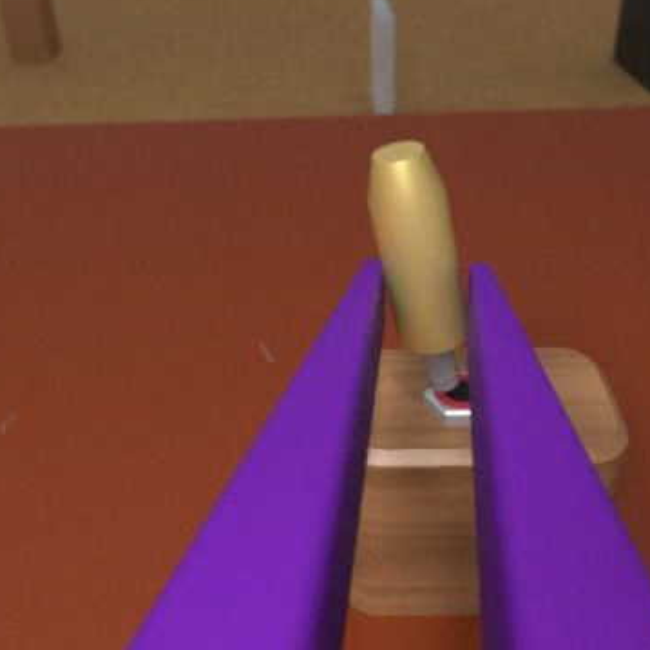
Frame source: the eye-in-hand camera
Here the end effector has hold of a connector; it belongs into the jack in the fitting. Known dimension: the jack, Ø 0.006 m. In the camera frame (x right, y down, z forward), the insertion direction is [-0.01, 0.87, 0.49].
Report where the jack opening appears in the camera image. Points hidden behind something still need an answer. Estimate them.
[461, 390]
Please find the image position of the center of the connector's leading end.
[444, 385]
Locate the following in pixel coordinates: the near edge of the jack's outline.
[460, 402]
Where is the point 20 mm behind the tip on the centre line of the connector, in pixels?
[424, 286]
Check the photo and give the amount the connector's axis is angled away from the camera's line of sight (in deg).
52°
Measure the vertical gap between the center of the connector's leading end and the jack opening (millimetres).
2 mm
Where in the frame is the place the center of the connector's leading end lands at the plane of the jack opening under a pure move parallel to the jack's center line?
[443, 394]
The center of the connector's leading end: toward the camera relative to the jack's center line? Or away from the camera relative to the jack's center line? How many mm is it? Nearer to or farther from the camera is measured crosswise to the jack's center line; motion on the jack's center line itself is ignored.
Toward, 1 mm
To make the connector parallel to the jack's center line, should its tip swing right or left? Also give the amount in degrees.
Left, 12°
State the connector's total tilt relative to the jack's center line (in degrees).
12°
